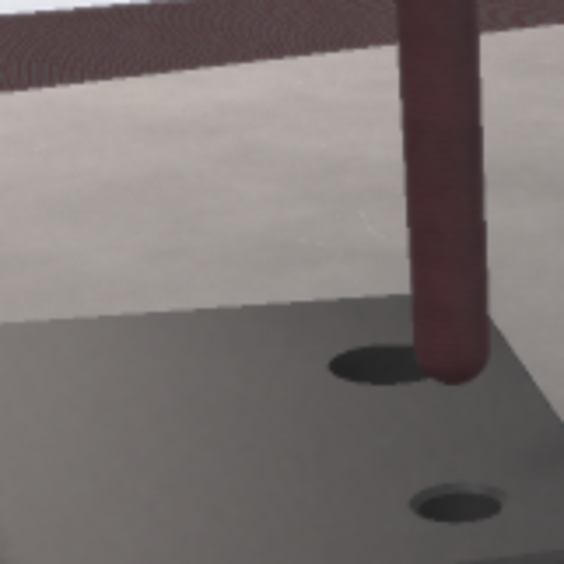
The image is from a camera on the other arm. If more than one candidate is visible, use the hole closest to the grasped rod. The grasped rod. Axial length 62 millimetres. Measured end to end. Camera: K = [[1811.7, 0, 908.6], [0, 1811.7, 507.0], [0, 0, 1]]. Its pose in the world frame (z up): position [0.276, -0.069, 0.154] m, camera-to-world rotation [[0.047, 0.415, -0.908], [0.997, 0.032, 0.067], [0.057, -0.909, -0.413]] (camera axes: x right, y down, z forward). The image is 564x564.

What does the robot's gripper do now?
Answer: It's lined up and straight, so slide it straight in.
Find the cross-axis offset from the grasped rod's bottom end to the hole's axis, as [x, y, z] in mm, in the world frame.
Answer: [0.0, 0.0, 0.0]
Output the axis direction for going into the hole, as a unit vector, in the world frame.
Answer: [0.00, 0.00, -1.00]
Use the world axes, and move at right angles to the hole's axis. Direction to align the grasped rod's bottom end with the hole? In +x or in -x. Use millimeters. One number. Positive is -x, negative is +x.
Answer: 0.0
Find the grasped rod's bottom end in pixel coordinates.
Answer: (454, 382)
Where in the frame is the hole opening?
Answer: (459, 502)
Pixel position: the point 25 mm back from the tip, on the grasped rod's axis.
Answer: (437, 15)
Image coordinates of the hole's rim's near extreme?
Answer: (460, 519)
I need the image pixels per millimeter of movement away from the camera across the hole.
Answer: 5.7
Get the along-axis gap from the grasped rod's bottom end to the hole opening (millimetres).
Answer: 9.2 mm
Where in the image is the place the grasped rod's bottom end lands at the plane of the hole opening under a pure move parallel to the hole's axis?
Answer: (460, 502)
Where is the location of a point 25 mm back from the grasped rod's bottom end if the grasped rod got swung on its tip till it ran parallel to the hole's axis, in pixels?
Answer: (435, 15)
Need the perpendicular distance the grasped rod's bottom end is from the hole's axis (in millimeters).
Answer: 0.0 mm
